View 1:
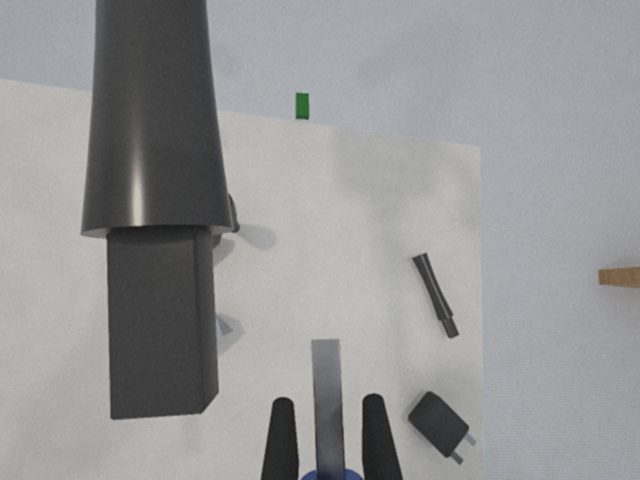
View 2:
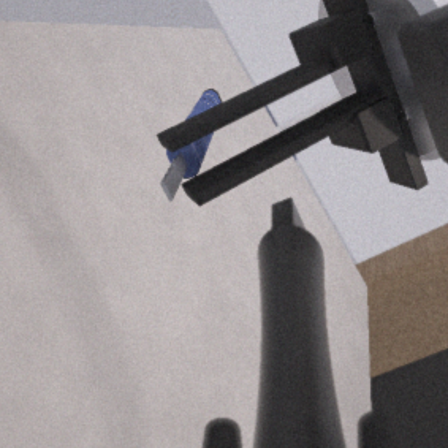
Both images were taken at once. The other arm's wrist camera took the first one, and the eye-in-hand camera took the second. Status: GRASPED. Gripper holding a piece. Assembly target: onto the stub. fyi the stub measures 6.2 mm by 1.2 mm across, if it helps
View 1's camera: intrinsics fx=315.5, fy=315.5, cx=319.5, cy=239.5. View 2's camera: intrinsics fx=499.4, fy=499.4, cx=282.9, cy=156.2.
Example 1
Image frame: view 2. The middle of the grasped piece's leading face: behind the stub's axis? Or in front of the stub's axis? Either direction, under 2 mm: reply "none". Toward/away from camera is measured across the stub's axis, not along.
none

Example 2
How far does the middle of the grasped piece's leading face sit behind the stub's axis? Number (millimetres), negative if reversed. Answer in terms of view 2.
1.6

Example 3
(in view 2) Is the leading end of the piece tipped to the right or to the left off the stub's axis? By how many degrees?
Right, 1 deg

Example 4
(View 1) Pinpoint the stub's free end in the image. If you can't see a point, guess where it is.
(325, 339)

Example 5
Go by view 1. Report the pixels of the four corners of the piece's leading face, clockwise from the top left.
(108, 421), (138, 399), (220, 393), (203, 415)

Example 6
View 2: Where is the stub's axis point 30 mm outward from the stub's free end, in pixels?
(140, 241)

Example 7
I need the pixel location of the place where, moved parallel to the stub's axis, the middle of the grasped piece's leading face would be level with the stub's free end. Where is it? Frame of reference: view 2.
(288, 216)

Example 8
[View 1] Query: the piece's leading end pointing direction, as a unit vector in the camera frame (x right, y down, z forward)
[0.07, 0.99, -0.07]

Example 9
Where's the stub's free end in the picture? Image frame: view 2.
(166, 191)

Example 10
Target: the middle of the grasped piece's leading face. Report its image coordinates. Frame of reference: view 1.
(168, 406)

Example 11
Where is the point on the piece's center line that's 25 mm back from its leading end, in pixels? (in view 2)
(291, 265)

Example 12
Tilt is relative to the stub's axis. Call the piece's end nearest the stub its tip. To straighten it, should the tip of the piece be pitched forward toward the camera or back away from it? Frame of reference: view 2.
The tip should be pitched back away from the camera.

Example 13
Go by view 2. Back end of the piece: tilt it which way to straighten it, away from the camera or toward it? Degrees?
Toward the camera, 3°

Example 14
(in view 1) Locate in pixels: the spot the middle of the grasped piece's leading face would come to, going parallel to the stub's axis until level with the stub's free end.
(168, 410)

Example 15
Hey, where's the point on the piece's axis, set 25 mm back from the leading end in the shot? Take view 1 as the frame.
(161, 208)

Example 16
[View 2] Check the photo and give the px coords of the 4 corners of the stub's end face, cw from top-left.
(159, 182), (163, 180), (173, 200), (169, 202)

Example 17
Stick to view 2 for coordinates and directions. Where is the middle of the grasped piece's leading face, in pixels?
(288, 217)

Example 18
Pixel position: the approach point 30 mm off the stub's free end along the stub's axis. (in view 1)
(319, 198)

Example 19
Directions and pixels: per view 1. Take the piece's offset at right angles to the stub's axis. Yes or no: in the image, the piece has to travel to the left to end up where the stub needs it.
No
